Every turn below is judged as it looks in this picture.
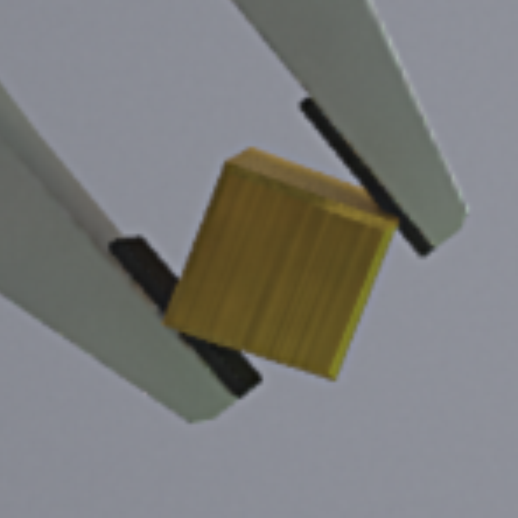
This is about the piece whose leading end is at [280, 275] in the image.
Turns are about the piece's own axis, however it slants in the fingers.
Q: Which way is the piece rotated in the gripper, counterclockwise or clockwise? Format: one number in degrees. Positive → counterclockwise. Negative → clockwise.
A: 31
